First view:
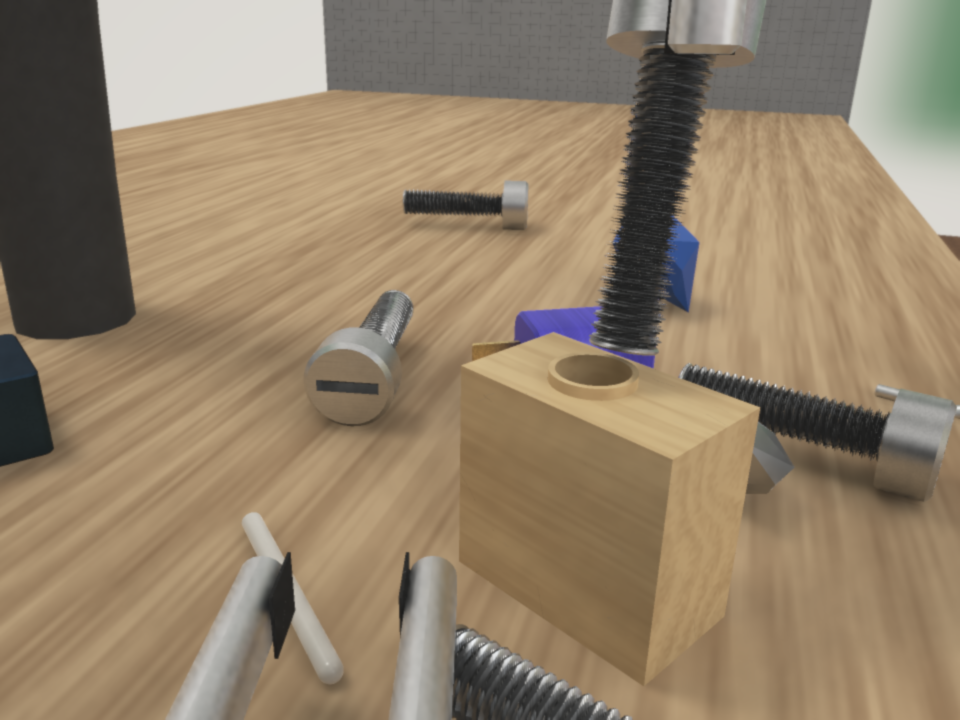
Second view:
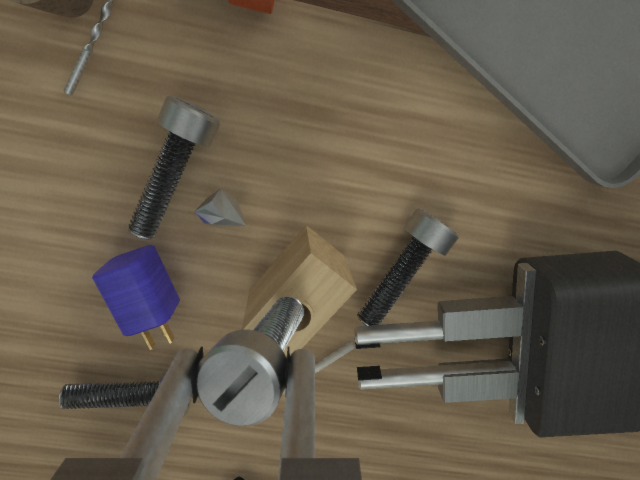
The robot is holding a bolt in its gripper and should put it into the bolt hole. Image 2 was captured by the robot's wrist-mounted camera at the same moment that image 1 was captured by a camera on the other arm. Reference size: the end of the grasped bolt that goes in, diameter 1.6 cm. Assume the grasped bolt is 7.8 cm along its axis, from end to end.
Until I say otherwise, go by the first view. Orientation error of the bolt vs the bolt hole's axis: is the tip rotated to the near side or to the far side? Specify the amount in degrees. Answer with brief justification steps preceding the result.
If it were straight, the bolt would be seen about 68° from end-on
It's seen about 83° from end-on
Its rear end leans 83 - 68 = 15° to the far side, so its tip points to the near side
Final answer: Near side, 15°

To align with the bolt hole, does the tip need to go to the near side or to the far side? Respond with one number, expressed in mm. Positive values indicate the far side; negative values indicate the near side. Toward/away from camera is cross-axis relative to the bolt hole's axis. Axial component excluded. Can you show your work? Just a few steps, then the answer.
The first view: tip at [623, 348], bolt hole at [593, 369]
The second view: tip at [289, 310], bolt hole at [294, 317]
Let g be the gap along the axis, d the offset away from the first view's camera, and s the offset to the right in the first view
s ≈ 6.1 mm
In the first view it looks 5.2 mm out along the axis: 0.92 g + 0.4 d - 0.01 s = 5.2
In the second view it looks -2.8 mm across the axis (right is positive): -0.99 d + 0.11 s = -2.8
Solving: g = 4.2 mm, d = 3.5 mm
Final answer: -3.5

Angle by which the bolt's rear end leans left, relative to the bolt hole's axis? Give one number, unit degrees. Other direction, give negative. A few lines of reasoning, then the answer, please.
Tip at [623, 348]
50 mm back along its center line: [666, 116]
If it were straight, that would be at [645, 113]
The difference has a component of 23.2 px right
At about 5.01 px/mm, that's 23.2 / 5.01 = 4.6 mm
Its rear end leans asin(4.6 / 50) = 5° that way, so its tip points left
Final answer: -5

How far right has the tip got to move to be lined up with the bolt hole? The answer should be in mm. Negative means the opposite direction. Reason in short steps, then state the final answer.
Tip at [623, 348], bolt hole at [593, 369]
Gap along the axis ≈ 4.3 mm
Pushed straight in, it lands at [621, 366]
Its miss has a component of 27.7 px right
Scale that way ≈ 4.57 px/mm
Offset = 27.7 / 4.57 = 6.1 mm
Final answer: -6.1
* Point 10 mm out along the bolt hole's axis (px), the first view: [596, 327]
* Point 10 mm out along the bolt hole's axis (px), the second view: [295, 326]
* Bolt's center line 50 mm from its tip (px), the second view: [260, 352]
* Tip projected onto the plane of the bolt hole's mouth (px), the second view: [289, 306]

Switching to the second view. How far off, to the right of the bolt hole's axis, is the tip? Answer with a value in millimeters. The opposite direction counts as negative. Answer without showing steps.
-2.8

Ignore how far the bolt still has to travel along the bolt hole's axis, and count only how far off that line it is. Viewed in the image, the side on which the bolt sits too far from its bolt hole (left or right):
Left
